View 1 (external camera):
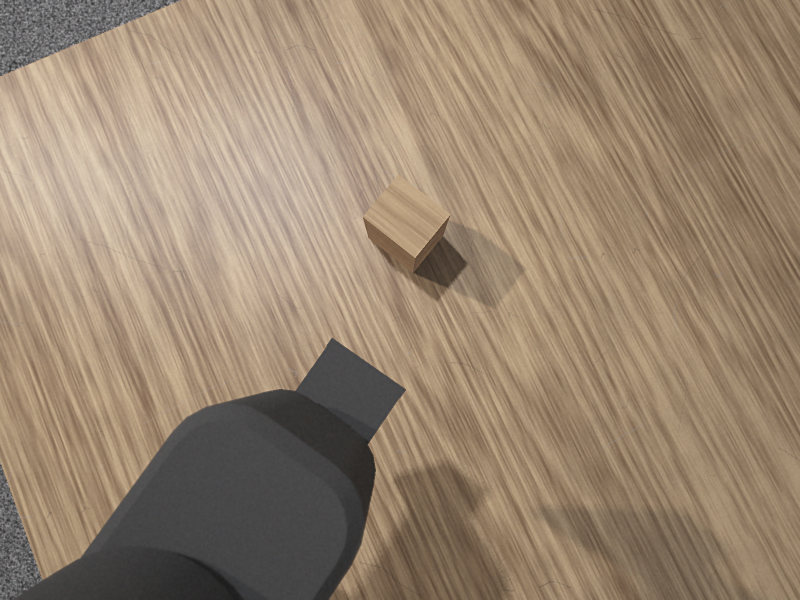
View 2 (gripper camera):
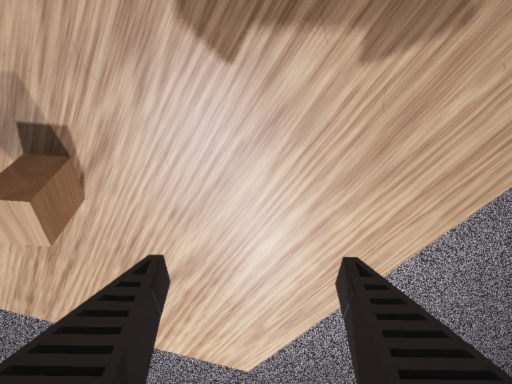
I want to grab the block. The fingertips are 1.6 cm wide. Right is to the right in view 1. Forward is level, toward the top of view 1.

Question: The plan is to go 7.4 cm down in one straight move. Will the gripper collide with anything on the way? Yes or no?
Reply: No
